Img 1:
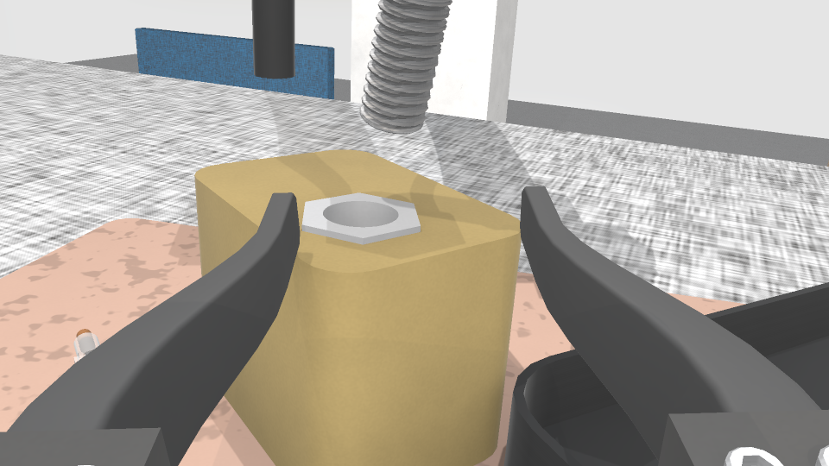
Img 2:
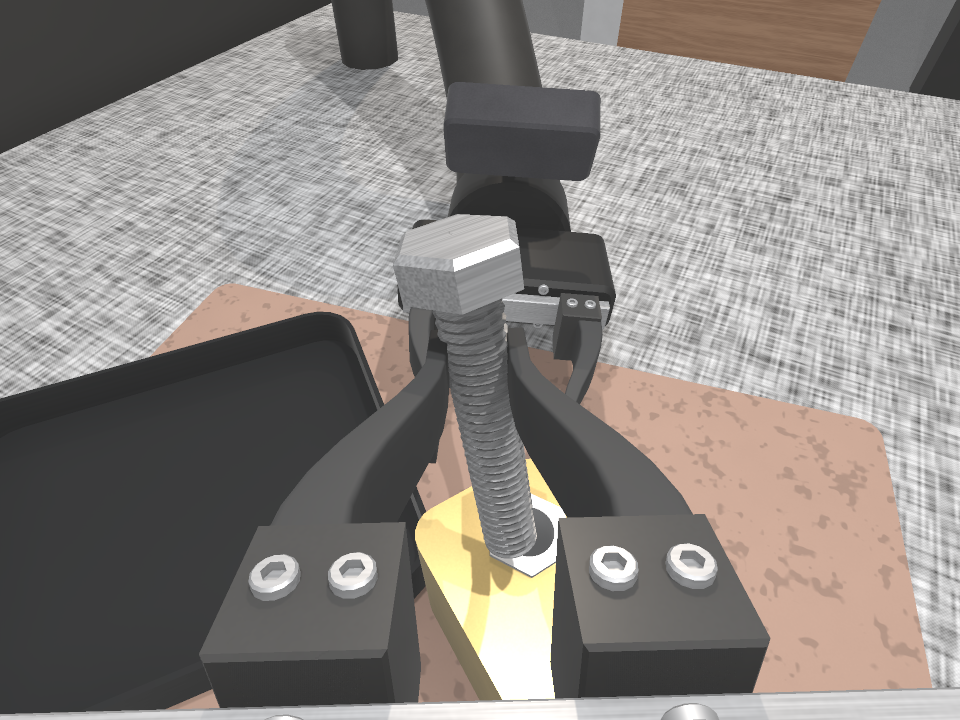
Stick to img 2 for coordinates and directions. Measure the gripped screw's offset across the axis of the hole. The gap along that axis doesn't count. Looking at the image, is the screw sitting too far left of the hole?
Yes
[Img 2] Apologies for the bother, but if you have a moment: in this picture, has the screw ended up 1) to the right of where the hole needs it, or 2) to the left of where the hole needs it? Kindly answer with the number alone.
2
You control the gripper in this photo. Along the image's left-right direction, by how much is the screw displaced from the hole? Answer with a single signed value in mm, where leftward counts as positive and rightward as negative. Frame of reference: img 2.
+5 mm
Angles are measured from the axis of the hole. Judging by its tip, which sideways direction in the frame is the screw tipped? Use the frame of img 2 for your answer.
Right
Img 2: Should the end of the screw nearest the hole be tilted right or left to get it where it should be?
left
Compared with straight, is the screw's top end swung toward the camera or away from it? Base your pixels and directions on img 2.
The top end is swung away from the camera.
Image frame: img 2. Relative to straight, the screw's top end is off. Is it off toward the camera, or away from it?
away
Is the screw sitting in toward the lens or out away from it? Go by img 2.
in
